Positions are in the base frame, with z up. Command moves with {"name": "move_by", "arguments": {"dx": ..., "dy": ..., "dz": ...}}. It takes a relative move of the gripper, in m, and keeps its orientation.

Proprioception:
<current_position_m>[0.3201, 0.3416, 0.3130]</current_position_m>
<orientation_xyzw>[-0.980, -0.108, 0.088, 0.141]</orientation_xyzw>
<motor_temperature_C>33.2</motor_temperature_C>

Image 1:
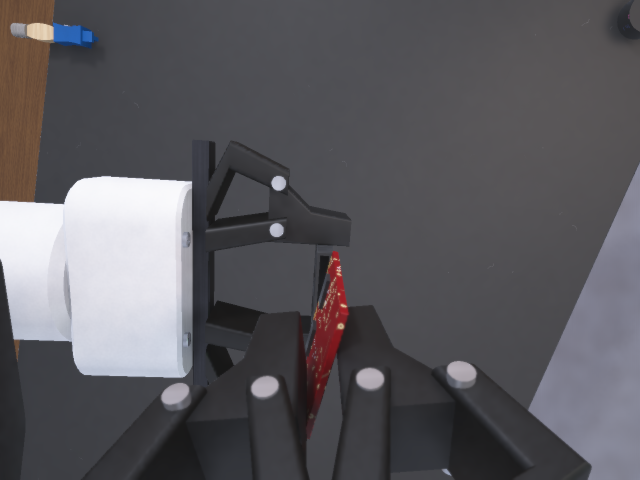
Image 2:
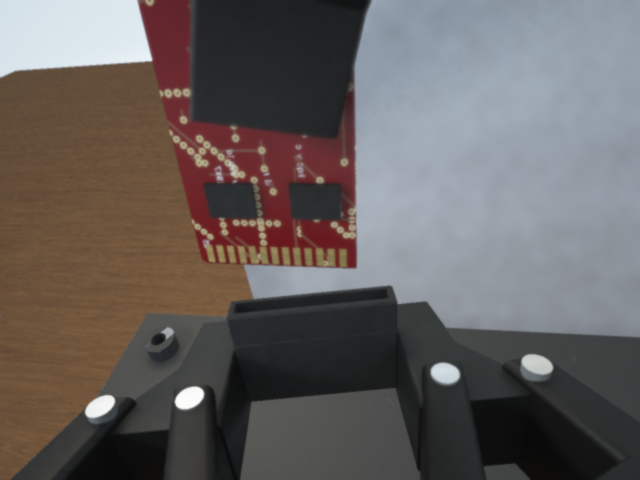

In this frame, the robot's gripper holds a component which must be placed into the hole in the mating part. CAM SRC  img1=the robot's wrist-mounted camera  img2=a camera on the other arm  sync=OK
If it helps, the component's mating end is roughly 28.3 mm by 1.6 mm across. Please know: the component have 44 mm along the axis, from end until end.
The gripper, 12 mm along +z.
{"name": "move_by", "arguments": {"dx": 0.0000, "dy": 0.0000, "dz": 0.0120}}
